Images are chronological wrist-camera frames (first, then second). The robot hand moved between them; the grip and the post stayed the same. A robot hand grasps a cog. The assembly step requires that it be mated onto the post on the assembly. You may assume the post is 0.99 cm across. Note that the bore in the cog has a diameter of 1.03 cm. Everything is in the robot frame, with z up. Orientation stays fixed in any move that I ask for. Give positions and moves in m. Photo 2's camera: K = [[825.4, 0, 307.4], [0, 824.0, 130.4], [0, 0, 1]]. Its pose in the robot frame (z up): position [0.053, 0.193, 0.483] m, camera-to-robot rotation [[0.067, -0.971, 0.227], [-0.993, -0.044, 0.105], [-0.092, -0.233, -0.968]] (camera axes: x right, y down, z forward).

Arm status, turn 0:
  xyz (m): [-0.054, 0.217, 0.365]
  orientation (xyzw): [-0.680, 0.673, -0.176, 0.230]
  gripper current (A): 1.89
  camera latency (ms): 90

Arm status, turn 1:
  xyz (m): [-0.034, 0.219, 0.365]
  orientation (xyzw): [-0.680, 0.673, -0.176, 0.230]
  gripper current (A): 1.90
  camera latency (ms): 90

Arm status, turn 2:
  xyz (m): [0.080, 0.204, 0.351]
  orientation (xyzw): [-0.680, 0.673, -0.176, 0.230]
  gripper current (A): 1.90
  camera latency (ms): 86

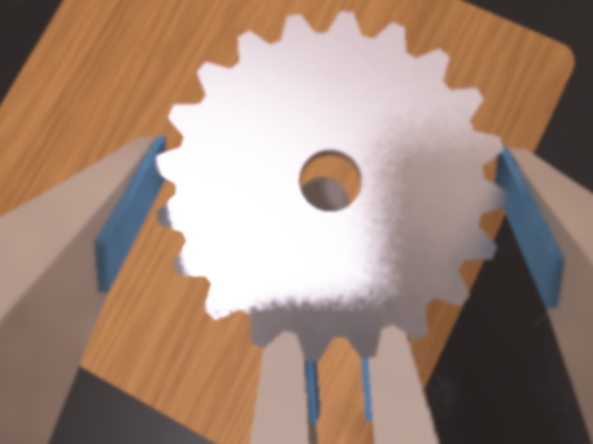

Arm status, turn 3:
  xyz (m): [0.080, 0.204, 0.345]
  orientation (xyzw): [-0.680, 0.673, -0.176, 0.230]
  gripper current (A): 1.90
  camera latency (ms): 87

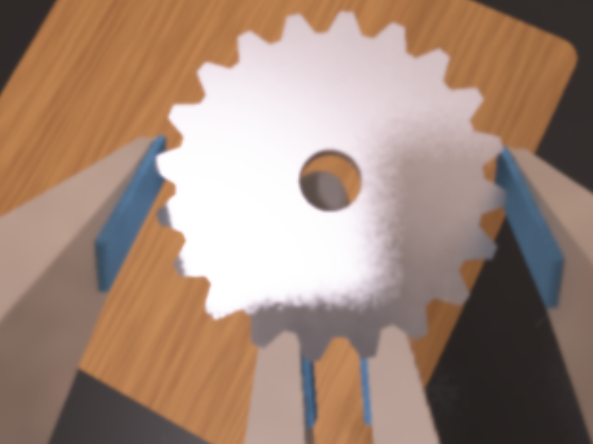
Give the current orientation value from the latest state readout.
[-0.680, 0.673, -0.176, 0.230]
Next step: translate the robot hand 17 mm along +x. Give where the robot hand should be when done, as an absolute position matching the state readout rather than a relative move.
[0.097, 0.204, 0.345]
